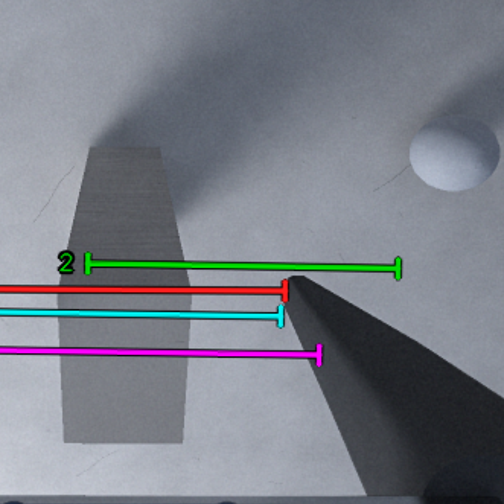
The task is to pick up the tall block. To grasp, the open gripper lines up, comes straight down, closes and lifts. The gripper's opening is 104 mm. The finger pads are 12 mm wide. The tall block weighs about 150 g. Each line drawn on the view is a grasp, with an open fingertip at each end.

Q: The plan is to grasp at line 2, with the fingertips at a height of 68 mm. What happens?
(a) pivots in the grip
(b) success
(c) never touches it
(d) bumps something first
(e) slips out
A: d
